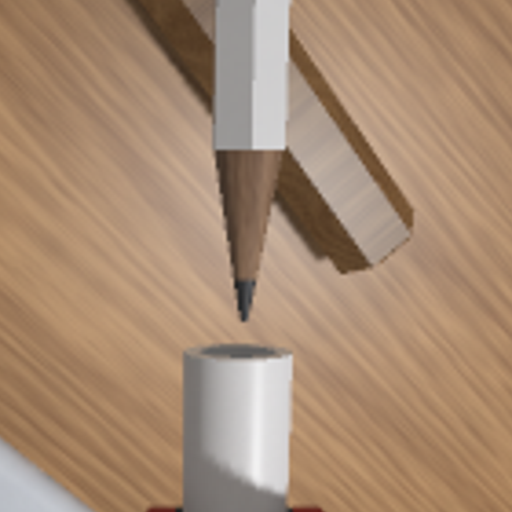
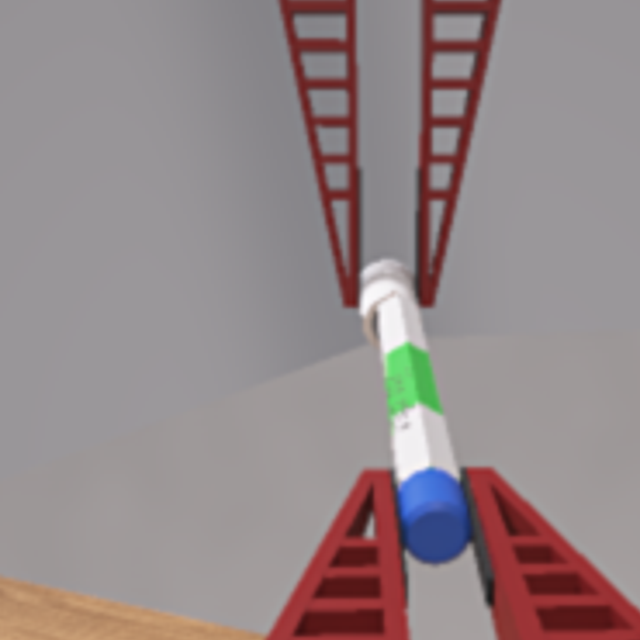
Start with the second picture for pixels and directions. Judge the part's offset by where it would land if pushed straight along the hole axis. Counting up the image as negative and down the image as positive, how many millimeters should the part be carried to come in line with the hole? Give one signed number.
+9 mm
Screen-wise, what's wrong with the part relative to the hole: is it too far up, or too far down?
It's too far up on the screen.
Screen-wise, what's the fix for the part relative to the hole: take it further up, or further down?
Take it further down on the screen.
